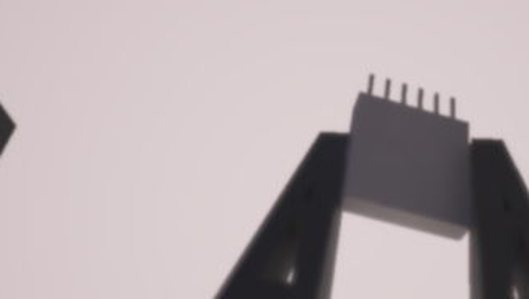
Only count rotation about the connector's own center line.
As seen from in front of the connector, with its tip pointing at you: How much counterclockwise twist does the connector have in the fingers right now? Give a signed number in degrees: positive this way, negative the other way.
+17.9
